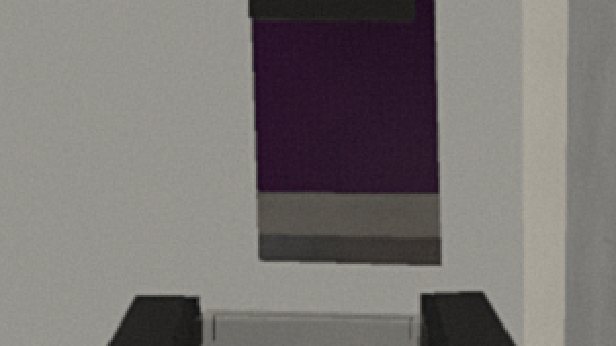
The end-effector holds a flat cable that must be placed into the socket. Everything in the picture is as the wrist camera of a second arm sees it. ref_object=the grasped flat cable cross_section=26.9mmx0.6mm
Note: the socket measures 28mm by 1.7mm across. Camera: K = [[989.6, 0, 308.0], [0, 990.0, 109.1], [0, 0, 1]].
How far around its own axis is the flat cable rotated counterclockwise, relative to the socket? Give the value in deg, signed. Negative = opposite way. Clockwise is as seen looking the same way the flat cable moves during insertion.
-12

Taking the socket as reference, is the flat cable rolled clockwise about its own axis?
yes

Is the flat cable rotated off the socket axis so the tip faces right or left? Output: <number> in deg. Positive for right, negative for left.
2

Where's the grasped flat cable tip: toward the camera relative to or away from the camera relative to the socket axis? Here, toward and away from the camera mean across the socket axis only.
away

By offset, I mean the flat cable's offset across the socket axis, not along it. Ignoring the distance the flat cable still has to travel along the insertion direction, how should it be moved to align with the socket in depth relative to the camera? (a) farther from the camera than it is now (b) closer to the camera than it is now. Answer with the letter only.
b

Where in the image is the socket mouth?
(311, 316)

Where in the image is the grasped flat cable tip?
(348, 263)

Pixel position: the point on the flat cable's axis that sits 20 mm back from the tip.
(343, 123)

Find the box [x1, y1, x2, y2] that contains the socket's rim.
[212, 312, 411, 320]

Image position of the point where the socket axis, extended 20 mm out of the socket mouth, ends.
(312, 175)

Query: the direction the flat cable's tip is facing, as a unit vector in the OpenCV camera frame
[0.03, 1.00, 0.05]

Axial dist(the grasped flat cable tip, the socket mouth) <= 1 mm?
no

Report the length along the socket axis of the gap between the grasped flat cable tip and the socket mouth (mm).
7.1 mm

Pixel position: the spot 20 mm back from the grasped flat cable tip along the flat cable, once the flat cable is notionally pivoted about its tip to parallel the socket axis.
(349, 123)

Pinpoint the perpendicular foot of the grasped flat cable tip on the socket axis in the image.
(311, 266)

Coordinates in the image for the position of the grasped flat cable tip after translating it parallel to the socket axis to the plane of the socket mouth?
(347, 312)
